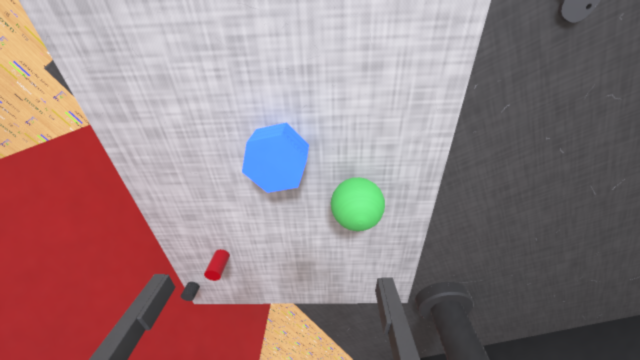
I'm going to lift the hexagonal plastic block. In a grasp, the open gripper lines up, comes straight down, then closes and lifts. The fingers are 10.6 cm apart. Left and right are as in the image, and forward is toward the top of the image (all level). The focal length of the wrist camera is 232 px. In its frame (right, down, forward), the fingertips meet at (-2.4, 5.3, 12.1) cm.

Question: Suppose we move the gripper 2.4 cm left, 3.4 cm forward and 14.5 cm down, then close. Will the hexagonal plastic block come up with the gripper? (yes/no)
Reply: no

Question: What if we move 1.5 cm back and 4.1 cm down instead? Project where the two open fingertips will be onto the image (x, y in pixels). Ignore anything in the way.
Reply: (212, 242) and (362, 244)

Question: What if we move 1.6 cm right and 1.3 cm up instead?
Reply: (191, 306) and (416, 309)

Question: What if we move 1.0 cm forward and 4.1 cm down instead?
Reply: (202, 215) and (366, 216)

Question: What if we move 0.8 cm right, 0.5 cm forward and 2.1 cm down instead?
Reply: (203, 242) and (383, 244)

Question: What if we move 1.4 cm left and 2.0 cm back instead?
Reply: (160, 302) and (346, 305)

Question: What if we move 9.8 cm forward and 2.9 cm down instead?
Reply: (130, 67) and (394, 67)

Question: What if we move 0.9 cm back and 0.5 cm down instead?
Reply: (182, 282) and (372, 285)
